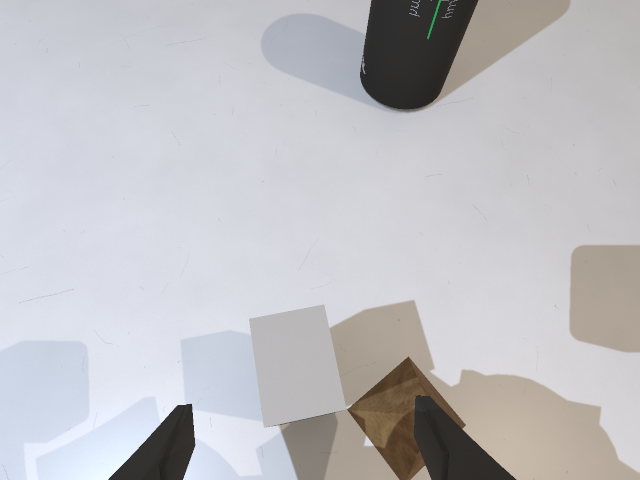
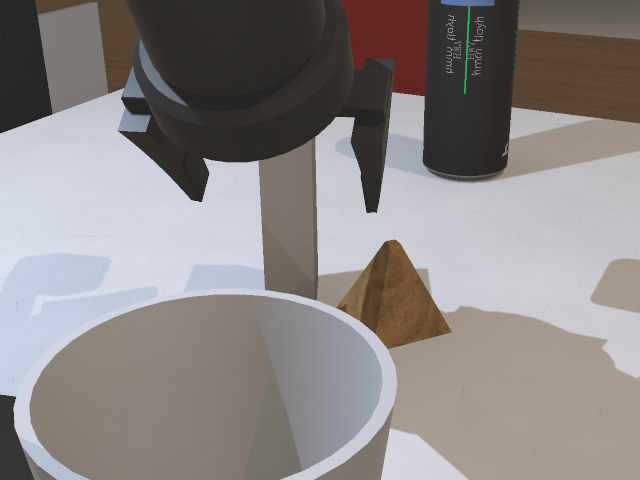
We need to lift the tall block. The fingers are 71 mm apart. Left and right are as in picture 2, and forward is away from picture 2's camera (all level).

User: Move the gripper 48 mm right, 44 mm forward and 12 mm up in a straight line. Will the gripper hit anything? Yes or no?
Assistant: Yes
